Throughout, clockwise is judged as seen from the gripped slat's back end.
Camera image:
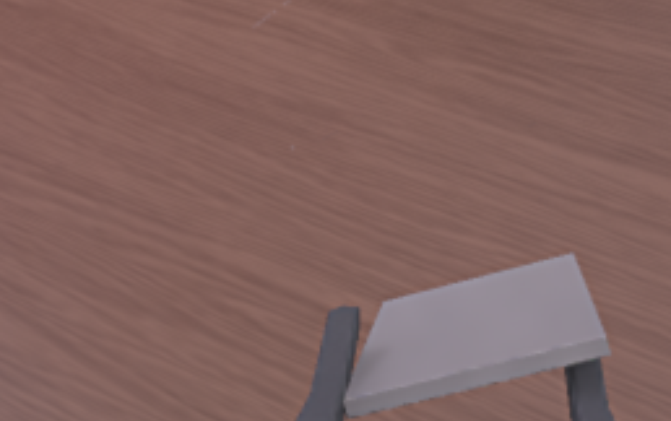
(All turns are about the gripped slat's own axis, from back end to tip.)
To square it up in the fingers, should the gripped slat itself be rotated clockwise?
yes
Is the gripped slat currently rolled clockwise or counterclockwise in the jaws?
counterclockwise
